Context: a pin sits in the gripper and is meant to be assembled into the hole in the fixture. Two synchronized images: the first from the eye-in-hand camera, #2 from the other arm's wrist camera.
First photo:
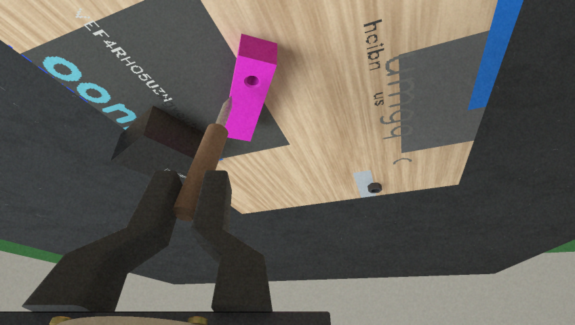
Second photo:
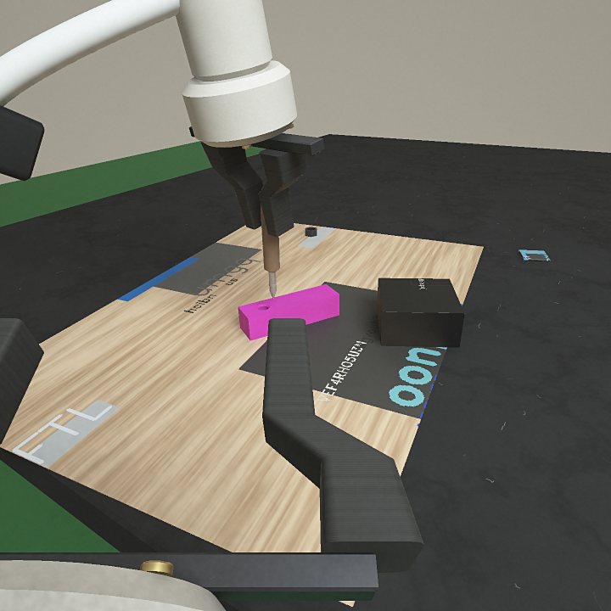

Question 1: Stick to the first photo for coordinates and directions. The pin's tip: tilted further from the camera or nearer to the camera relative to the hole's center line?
further
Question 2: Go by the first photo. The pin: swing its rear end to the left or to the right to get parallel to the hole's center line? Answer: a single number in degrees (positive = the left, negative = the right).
-9
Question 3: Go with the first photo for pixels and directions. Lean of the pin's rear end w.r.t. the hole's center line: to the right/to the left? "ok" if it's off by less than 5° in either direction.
left
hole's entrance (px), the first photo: (252, 82)
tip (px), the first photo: (231, 96)
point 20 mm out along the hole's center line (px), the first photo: (250, 108)
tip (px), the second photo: (273, 298)
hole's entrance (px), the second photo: (263, 307)
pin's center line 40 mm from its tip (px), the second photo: (271, 248)
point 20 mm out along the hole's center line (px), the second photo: (261, 281)
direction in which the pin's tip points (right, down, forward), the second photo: [0.00, 0.79, 0.61]
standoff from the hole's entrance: 10.1 mm
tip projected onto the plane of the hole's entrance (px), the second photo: (274, 311)
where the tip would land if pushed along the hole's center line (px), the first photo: (233, 83)
